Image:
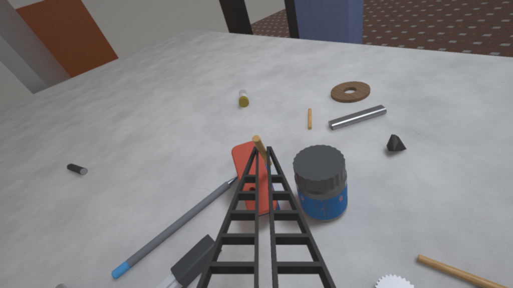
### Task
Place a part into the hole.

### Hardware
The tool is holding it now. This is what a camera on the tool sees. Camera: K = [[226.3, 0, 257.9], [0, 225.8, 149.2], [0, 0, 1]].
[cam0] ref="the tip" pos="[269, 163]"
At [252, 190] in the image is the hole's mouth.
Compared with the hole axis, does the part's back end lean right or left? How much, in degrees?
left, 7 degrees

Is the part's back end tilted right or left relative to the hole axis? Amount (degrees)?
left, 7 degrees

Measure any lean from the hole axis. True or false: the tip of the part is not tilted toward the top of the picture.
True

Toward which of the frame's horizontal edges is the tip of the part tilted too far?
Toward the bottom edge

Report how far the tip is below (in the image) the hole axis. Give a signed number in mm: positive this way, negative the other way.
-19.3

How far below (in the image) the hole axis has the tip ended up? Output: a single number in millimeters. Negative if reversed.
-19.3

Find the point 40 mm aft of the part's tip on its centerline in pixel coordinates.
[256, 140]

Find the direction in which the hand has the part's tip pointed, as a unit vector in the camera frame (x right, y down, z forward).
[0.23, 0.42, 0.88]

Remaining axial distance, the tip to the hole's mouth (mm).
Hard to tell when looking along the axis: roughly 0 to 15 mm. A side view would help.

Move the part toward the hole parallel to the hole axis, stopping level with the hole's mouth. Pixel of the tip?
[270, 166]

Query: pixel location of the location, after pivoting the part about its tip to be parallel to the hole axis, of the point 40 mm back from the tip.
[264, 148]

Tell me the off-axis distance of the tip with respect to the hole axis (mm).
24.2 mm
